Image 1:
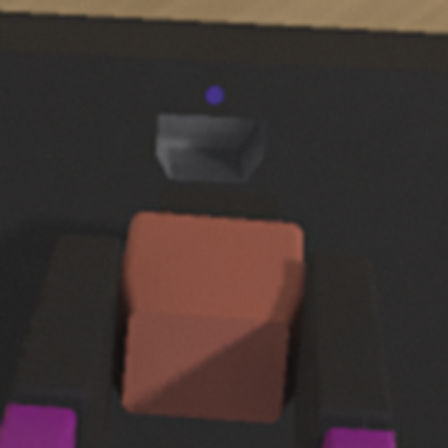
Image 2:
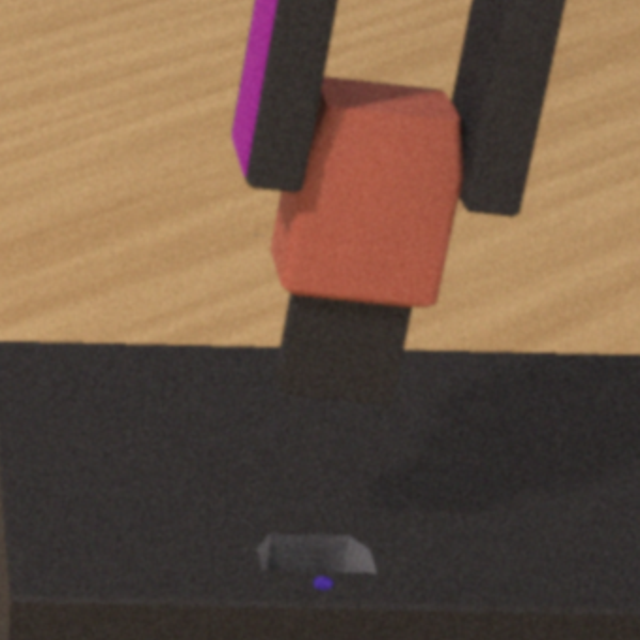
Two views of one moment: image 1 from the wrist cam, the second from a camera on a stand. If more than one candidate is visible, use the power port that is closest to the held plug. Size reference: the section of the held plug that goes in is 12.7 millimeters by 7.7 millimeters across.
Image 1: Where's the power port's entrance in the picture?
(210, 149)
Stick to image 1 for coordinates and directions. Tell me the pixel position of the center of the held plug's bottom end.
(217, 223)
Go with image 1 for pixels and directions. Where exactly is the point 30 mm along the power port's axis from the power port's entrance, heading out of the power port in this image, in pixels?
(227, 236)
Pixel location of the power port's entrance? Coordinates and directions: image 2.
(314, 552)
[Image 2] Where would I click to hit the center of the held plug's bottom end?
(331, 385)
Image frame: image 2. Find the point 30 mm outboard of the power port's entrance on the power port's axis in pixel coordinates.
(338, 318)
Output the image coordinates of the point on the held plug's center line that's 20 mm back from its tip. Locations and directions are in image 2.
(363, 221)
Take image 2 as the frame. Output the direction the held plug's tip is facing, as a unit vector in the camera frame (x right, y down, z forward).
[-0.12, 0.92, 0.37]
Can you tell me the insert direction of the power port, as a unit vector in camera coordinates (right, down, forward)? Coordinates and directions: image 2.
[-0.03, 0.91, 0.41]
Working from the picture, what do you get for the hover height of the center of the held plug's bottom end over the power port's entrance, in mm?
21
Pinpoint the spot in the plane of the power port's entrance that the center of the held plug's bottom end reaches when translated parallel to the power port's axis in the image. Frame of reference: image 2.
(314, 544)
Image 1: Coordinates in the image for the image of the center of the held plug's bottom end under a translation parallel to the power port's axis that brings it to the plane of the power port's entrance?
(206, 164)
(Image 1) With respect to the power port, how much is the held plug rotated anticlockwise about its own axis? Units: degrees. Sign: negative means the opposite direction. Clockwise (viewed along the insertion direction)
0
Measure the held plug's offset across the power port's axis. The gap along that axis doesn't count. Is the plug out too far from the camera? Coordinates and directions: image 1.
Yes
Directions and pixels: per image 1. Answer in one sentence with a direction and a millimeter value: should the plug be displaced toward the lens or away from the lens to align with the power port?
It should be displaced 2 mm toward the lens.
